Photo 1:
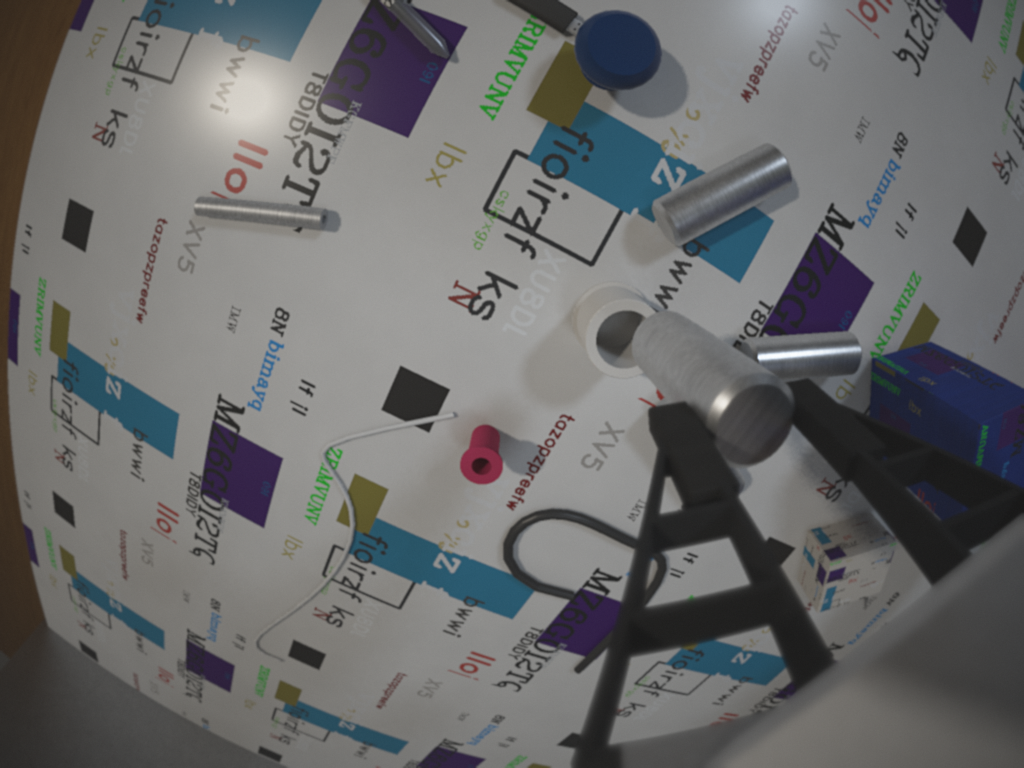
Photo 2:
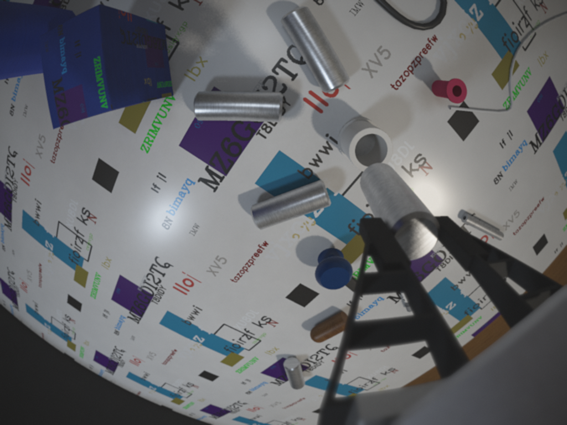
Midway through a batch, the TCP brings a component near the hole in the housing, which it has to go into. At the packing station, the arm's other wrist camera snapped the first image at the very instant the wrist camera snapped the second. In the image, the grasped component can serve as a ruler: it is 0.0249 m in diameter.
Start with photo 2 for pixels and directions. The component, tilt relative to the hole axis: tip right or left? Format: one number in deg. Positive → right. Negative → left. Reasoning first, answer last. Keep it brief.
Tip at x=378, y=180
50 mm back along its center line: x=401, y=216
If it were straight, that would be at x=407, y=216
The difference has a component of 5.3 px left
At about 1.81 px/mm, that's 5.3 / 1.81 = 2.9 mm
Its tail end leans asin(2.9 / 50) = 3° that way, so its tip points right
Answer: +3
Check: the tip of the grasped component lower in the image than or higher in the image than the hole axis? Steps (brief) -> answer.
Tip at x=378, y=180, hole at x=371, y=150
Gap along the axis ≈ 41.1 mm
Pushed straight in, it lands at x=362, y=161
Its miss has a component of 11.7 px toward the bottom of the picture
Scale that way ≈ 1.24 px/mm
Offset = 11.7 / 1.24 = 9.4 mm
Answer: lower
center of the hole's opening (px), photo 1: x=625, y=339
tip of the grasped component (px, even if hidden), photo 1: x=663, y=343
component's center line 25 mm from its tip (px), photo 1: x=688, y=364
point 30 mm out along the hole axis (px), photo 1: x=640, y=361
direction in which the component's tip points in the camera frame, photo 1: [-0.04, -0.34, 0.94]
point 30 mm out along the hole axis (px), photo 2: x=383, y=161
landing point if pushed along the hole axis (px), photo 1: x=638, y=317
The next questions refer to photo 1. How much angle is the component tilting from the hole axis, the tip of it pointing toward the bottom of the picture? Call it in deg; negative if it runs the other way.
+1
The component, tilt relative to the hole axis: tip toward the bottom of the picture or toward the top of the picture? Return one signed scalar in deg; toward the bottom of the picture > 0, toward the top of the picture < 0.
+1
